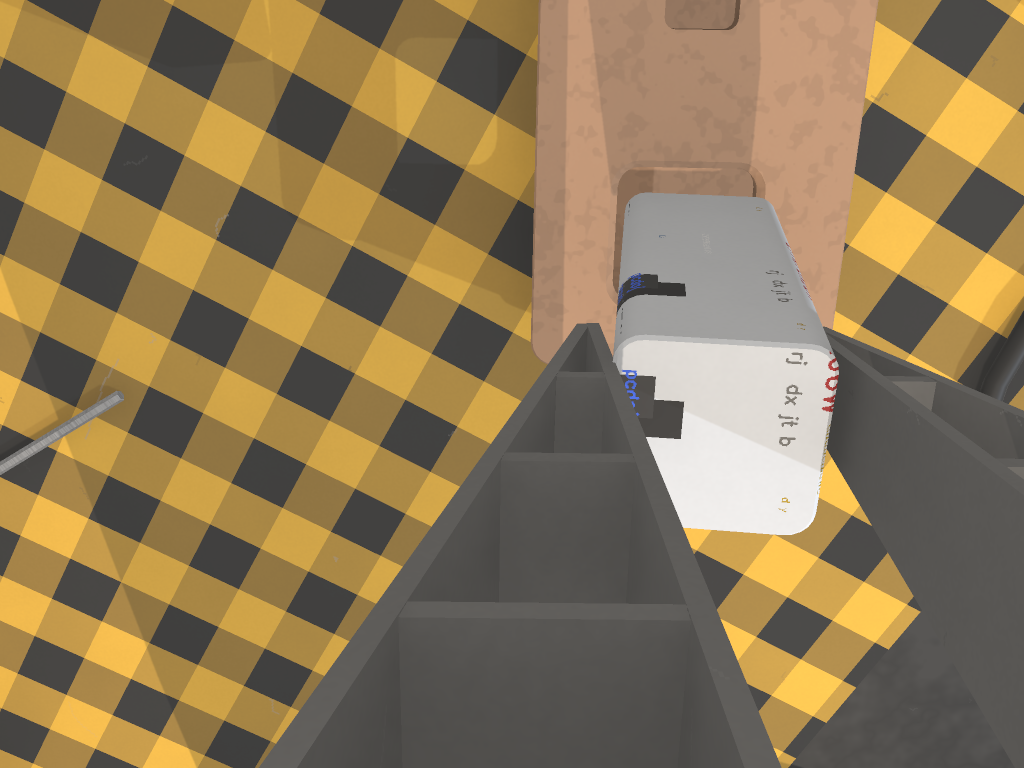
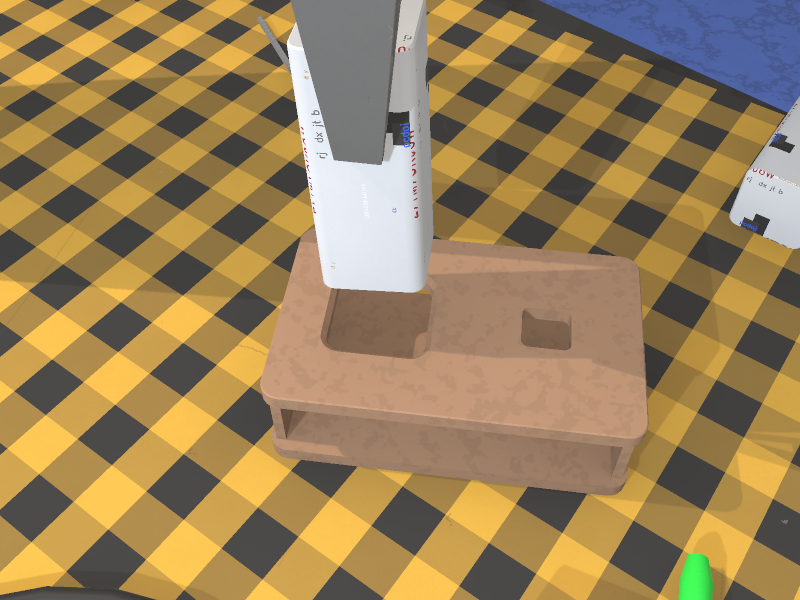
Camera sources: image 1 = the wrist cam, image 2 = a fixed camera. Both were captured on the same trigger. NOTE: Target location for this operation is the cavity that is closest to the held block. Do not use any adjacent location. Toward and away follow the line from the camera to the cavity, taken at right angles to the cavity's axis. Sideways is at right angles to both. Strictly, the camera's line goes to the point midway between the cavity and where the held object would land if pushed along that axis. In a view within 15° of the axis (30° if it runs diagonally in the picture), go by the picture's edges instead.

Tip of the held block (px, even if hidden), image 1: (694,265)
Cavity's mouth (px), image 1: (684,238)
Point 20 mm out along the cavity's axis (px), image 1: (697,261)
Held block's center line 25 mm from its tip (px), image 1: (700,312)
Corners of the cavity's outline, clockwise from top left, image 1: (619,167), (760,170), (746,305), (612,302)
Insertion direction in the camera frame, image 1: [0.03, -0.37, 0.93]
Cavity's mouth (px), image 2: (380,311)
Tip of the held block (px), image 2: (379,257)
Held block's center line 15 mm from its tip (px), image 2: (376,215)
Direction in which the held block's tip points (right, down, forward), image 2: [0.05, 0.71, 0.70]
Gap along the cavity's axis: 23.2 mm
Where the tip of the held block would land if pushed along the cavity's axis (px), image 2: (381,308)
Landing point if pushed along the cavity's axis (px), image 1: (679,237)

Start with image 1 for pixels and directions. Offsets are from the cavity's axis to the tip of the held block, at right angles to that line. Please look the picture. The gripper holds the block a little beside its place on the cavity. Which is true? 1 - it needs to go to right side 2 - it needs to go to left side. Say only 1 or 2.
1

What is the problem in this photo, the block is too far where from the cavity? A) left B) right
A

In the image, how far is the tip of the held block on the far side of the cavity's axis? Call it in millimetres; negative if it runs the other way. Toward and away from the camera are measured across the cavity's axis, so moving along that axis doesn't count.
-0.6

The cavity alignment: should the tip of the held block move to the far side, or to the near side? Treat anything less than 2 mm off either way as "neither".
neither

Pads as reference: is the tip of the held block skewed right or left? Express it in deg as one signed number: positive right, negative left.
7

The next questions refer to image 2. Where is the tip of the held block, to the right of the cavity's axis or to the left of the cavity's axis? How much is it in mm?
0.2 mm right
